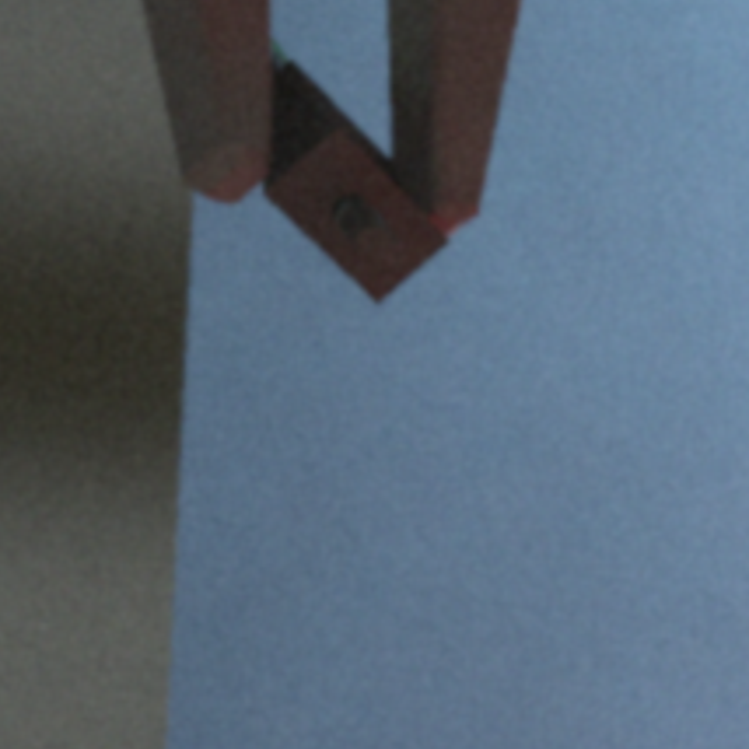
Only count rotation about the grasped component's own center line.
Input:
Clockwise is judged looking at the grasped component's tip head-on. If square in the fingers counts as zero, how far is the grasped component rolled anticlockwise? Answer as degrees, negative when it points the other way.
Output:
-28
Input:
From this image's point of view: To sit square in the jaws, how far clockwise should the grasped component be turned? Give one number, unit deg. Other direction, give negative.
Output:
-28
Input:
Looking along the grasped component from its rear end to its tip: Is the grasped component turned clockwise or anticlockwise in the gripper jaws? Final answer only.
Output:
anticlockwise
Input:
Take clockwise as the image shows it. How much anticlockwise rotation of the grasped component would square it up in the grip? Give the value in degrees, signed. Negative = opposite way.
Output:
28
